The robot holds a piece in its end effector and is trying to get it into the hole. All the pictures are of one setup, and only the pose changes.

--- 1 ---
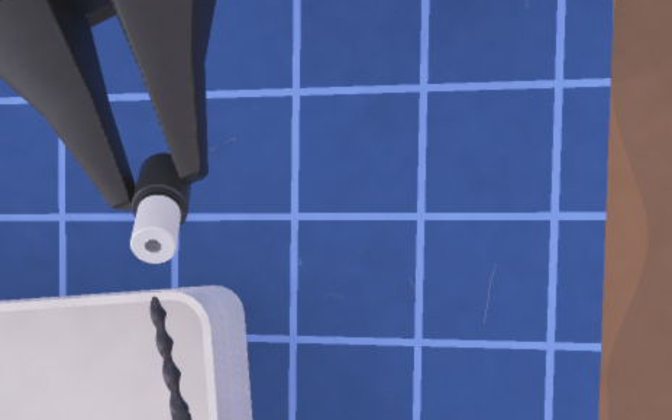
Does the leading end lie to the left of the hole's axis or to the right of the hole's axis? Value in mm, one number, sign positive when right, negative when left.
+2.2
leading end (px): (155, 301)

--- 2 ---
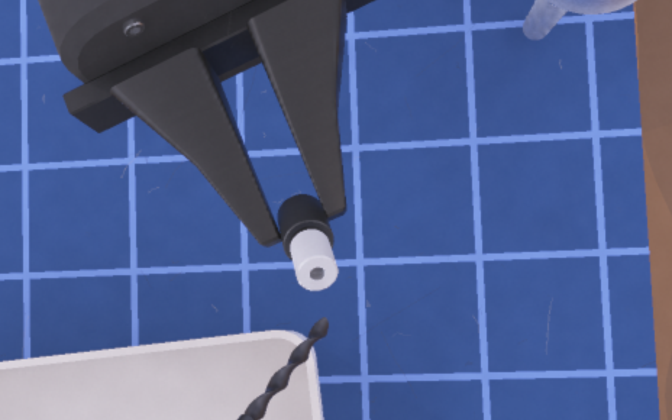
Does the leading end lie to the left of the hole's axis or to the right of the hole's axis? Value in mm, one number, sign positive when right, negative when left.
-1.1
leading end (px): (325, 323)

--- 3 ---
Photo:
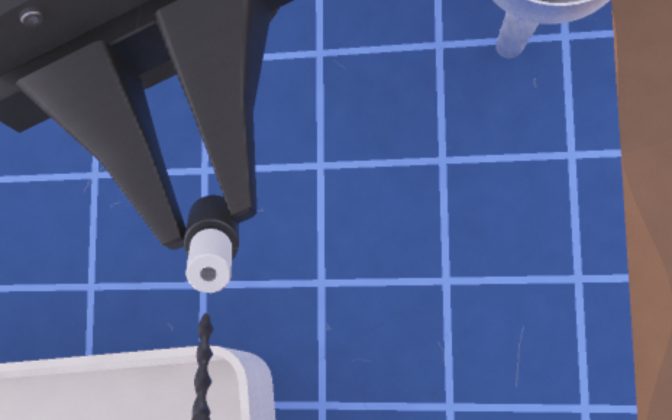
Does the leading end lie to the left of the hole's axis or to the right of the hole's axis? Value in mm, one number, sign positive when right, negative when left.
+0.5
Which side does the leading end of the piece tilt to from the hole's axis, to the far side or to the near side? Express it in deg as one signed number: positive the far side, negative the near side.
-1.4
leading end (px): (206, 319)
